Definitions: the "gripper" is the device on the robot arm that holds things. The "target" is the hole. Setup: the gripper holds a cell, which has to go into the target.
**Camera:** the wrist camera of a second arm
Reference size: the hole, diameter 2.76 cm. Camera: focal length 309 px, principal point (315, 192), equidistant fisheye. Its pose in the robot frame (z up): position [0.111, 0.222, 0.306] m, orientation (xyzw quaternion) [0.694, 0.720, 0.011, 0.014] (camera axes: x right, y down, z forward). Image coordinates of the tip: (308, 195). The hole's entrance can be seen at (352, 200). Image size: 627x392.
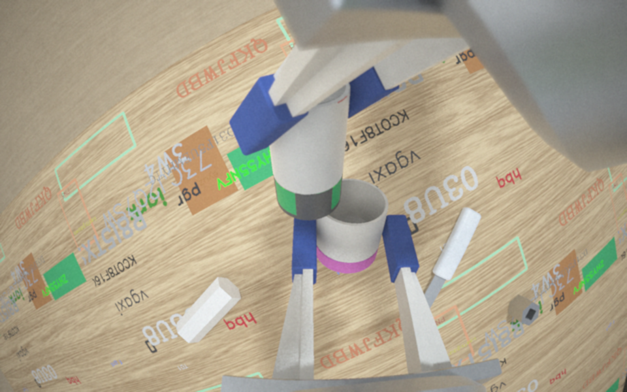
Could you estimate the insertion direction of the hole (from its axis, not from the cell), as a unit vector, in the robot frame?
[0.80, 0.00, -0.60]

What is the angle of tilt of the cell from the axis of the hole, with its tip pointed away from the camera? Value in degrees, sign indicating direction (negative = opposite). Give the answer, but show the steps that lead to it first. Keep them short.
If it were straight, the cell would be seen about 51° from end-on
It's seen about 41° from end-on
Its rear end leans 51 - 41 = 10° toward the camera, so its tip points away from the camera
So: 10

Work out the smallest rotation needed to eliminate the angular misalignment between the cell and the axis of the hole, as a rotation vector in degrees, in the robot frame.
[-1, -10, -1]

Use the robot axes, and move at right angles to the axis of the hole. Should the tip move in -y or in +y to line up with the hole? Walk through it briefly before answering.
Move right ≈ 18.2 mm, along [0.04, 1.00, 0.05]
Move away from the camera ≈ 1.5 mm, along [-0.60, 0.06, -0.80]
y: 18.2 × 1.0 + 1.5 × 0.06 = 18.3 mm
So: +y

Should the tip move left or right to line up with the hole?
right

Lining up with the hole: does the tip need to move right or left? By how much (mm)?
18.2 mm right

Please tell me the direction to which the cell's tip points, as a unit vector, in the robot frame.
[0.69, 0.02, -0.72]

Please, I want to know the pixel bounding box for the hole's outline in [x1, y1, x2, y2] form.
[319, 180, 385, 223]

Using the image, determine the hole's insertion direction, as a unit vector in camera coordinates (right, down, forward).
[-0.03, 0.78, 0.63]

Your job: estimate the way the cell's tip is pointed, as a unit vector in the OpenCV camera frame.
[0.00, 0.66, 0.75]

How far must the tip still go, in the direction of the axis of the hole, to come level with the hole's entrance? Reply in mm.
2.1 mm

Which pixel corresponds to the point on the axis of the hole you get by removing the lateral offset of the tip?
(353, 196)

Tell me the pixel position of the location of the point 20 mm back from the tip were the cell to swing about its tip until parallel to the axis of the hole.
(309, 152)

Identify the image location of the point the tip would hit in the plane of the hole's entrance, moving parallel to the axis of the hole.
(308, 199)

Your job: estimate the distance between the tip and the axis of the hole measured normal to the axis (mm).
18.2
